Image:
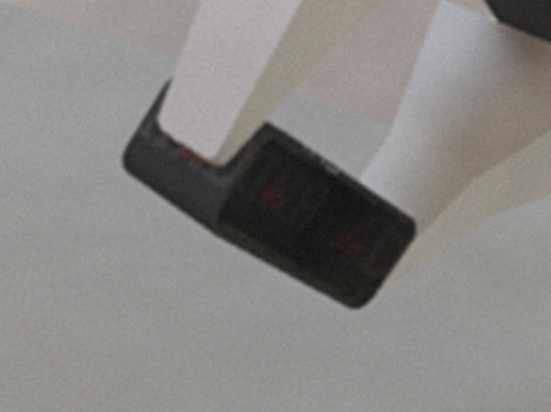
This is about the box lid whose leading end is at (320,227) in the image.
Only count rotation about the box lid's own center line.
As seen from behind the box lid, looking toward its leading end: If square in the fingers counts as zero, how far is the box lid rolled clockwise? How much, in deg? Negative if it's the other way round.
8
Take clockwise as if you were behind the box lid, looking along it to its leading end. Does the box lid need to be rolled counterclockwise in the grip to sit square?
Yes
